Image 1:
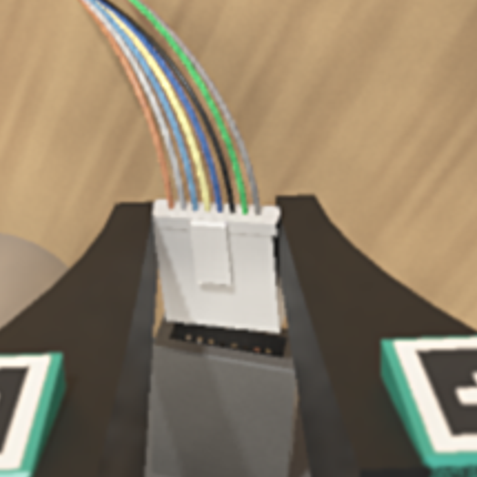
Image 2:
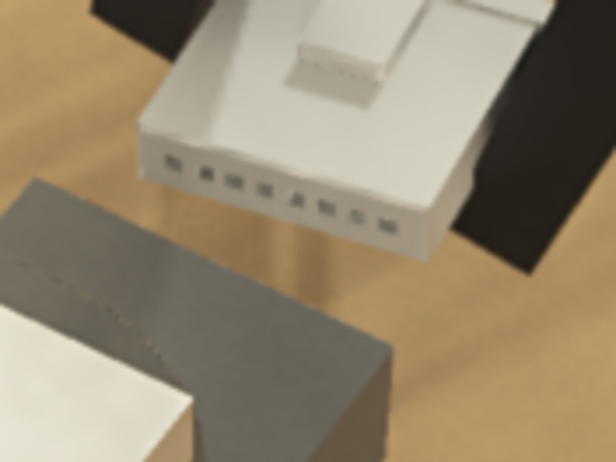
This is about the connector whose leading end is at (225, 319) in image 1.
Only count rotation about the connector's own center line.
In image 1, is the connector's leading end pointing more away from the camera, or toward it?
away
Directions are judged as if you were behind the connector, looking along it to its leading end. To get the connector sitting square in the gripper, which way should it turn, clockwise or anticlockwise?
anticlockwise
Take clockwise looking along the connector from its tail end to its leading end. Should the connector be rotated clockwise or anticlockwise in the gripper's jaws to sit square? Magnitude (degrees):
anticlockwise, 18 deg
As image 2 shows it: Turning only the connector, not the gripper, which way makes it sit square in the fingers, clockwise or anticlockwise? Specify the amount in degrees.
clockwise, 18 deg
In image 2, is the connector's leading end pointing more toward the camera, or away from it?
toward
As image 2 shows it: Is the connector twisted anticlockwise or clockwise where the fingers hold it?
anticlockwise
